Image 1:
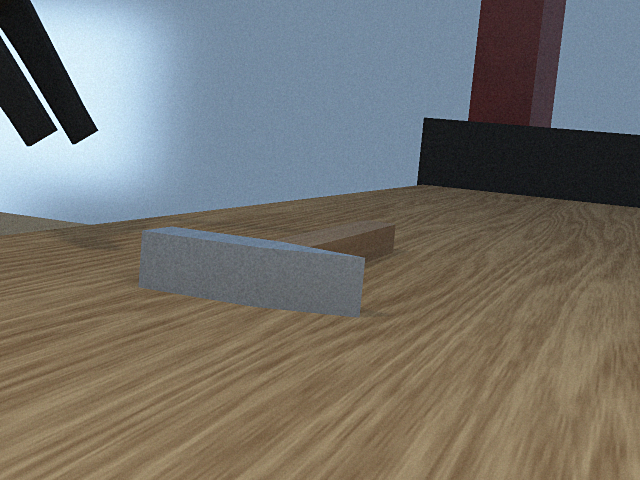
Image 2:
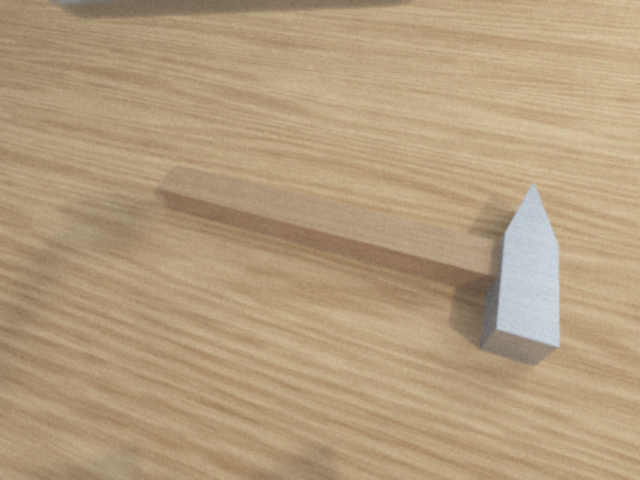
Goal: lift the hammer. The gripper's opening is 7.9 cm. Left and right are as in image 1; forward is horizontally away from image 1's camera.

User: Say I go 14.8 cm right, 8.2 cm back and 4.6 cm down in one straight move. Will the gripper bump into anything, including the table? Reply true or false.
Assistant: true
